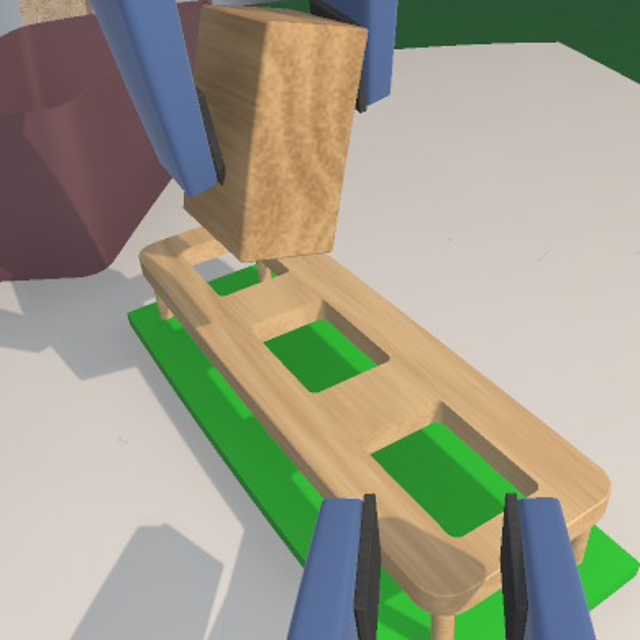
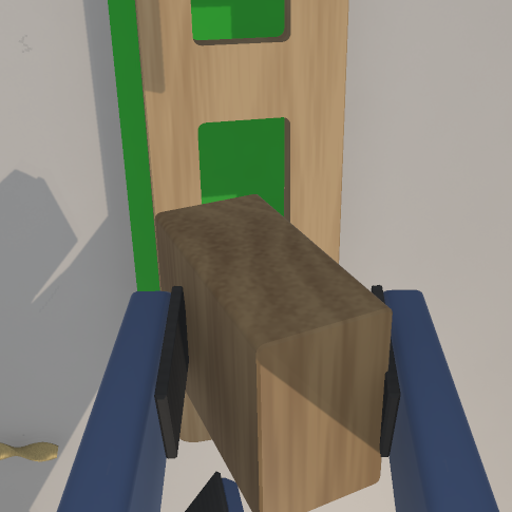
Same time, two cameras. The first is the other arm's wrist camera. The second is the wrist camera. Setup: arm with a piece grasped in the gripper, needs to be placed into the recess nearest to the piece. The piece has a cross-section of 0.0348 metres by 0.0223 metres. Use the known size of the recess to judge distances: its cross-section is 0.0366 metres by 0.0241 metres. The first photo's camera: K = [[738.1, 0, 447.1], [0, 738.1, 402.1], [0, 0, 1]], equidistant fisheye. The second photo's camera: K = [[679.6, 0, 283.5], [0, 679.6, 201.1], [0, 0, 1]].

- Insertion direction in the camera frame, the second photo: [-0.23, -0.40, 0.89]
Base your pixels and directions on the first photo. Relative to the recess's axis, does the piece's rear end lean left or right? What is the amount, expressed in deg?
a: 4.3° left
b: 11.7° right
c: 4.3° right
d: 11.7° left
b
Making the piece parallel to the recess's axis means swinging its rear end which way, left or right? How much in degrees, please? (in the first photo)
11.7° left
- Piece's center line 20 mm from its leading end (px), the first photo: (263, 143)
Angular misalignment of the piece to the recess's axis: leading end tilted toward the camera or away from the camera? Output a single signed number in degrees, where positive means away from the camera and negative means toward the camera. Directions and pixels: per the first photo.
-5.7
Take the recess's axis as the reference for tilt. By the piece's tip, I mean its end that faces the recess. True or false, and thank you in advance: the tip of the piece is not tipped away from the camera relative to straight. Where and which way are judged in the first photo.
True
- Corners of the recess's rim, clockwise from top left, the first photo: (247, 326), (321, 297), (393, 359), (312, 395)
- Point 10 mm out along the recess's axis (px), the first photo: (314, 311)
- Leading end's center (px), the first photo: (253, 228)
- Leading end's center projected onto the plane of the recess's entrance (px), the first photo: (273, 368)
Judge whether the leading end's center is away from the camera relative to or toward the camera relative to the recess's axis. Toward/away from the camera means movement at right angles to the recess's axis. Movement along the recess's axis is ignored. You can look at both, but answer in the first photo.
Toward
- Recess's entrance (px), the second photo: (246, 186)
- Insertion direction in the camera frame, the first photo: [-0.02, 0.76, 0.65]
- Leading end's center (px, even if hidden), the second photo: (212, 277)
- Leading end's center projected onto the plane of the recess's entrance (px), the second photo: (191, 201)
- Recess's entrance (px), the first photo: (317, 342)
